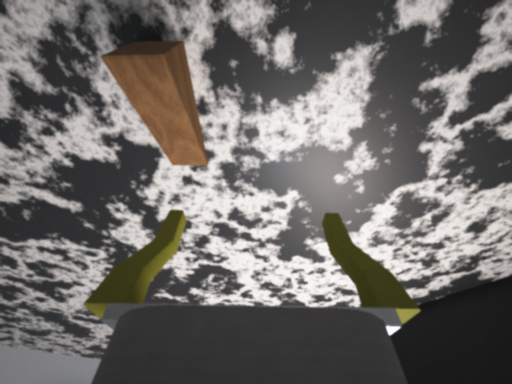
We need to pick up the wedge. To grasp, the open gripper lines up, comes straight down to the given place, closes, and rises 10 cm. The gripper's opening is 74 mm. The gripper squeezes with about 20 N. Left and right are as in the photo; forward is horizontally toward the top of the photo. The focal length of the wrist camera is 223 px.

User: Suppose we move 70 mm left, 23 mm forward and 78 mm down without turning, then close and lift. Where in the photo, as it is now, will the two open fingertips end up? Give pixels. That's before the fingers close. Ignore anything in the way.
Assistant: (109, 113) and (211, 115)

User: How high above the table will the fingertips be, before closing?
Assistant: 40 mm

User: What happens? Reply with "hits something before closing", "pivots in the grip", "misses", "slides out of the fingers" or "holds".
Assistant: misses
